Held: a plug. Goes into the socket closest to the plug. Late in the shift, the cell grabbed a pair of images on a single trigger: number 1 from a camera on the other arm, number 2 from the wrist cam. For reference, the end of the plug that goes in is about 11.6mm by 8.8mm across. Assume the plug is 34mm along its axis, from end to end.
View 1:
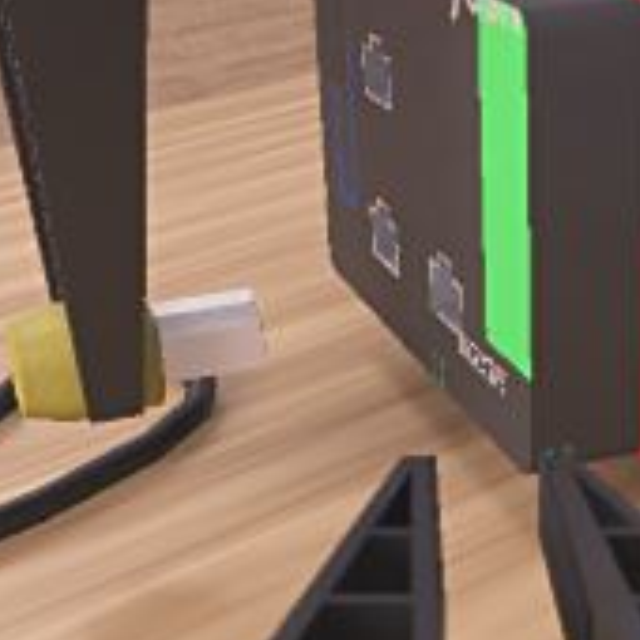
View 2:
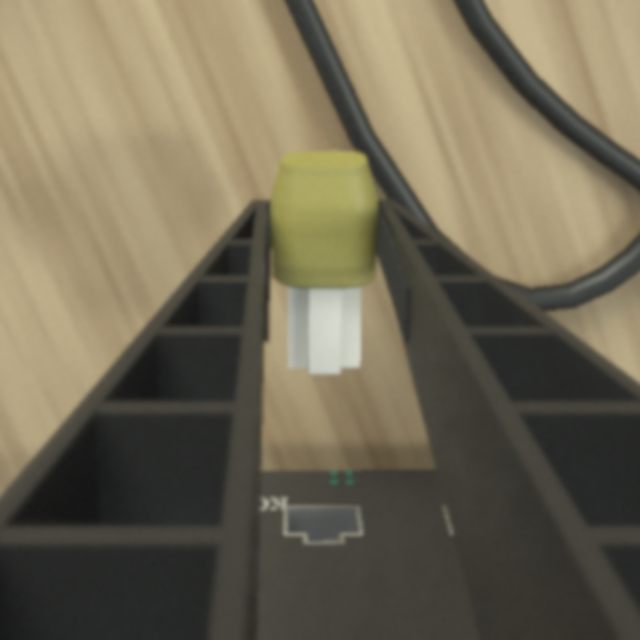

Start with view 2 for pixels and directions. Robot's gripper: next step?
It's lined up and straight, so slide it straight in.
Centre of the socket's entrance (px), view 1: (445, 297)
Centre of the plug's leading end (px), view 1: (254, 329)
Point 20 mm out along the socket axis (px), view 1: (317, 319)
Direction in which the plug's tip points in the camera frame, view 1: [0.94, -0.16, 0.30]
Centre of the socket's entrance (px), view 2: (322, 520)
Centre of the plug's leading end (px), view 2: (323, 360)
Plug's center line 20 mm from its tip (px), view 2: (323, 244)
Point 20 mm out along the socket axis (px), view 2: (323, 412)
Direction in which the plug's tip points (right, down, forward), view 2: [0.01, 0.98, 0.19]
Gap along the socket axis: 29.4 mm
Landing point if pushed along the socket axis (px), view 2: (321, 520)
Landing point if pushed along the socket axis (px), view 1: (445, 297)
